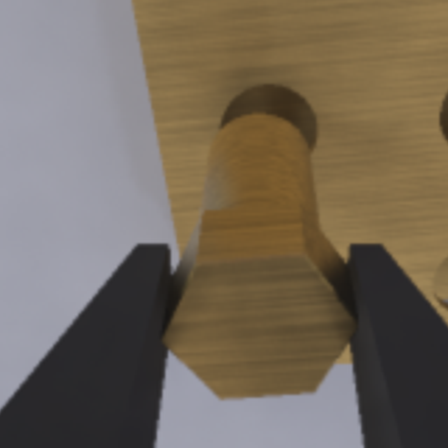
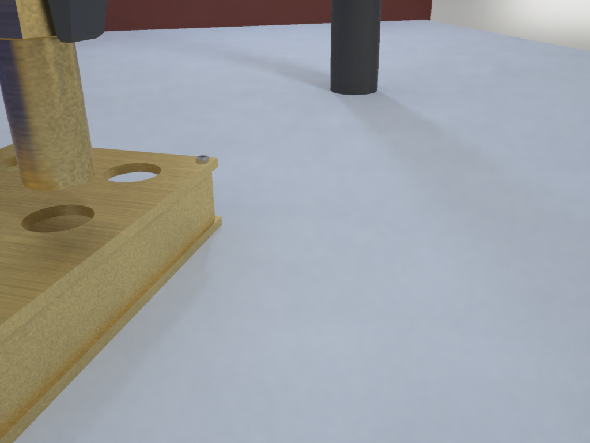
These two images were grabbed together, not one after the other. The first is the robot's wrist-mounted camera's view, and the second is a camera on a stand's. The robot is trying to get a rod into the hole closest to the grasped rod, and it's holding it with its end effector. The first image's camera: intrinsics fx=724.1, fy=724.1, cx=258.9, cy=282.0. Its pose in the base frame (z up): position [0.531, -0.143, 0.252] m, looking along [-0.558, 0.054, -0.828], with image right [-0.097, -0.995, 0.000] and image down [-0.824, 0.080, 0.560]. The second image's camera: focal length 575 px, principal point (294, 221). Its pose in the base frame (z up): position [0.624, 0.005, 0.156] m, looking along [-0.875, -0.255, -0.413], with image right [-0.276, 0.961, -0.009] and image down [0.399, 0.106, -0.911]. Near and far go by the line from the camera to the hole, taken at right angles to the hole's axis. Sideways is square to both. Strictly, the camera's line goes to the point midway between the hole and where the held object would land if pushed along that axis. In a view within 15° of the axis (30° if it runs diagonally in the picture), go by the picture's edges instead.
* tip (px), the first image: (259, 163)
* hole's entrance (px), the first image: (268, 132)
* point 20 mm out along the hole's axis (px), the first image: (269, 164)
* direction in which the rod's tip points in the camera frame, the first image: [0.00, -0.56, 0.83]
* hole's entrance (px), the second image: (58, 217)
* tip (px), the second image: (59, 177)
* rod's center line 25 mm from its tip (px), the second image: (47, 111)
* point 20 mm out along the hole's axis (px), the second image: (49, 168)
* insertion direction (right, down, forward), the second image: [0.01, 0.91, 0.41]
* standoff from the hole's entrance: 16.0 mm
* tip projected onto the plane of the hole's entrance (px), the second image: (66, 217)
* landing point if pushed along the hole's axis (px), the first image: (259, 138)
